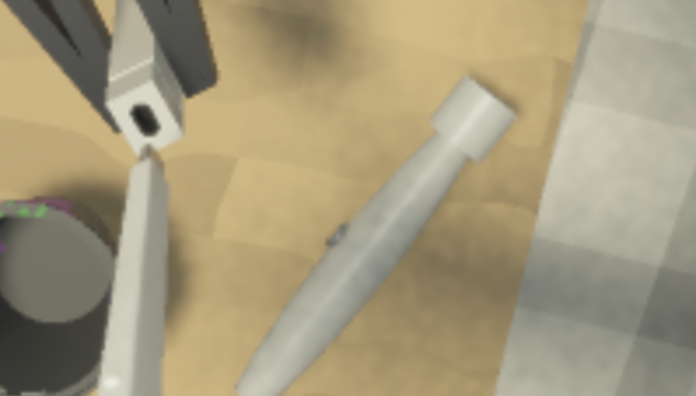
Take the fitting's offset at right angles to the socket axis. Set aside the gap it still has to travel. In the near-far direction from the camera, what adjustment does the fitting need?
Move it farther from the camera.

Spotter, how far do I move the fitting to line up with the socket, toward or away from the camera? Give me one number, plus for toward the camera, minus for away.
-1.4 mm

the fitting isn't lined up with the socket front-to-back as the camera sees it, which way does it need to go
back, away from the camera

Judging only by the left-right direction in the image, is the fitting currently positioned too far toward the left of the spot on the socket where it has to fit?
No

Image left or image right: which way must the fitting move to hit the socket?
Image left
